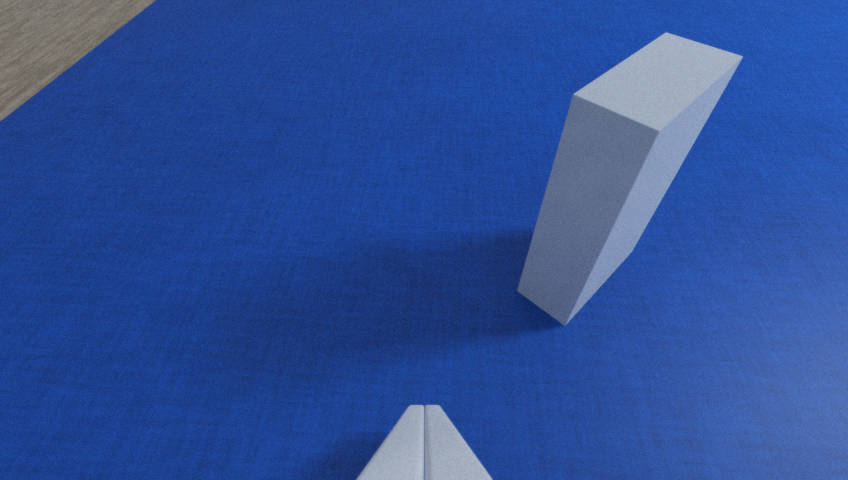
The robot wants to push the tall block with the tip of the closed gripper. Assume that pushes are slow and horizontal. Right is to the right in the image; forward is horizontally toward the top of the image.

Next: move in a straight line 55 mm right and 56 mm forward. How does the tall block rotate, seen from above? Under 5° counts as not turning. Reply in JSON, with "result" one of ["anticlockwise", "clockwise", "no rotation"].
{"result": "no rotation"}

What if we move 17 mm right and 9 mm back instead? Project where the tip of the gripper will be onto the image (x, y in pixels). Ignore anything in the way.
[482, 442]

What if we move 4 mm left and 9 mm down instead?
[412, 421]

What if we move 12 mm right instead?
[464, 412]

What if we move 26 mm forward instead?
[425, 334]
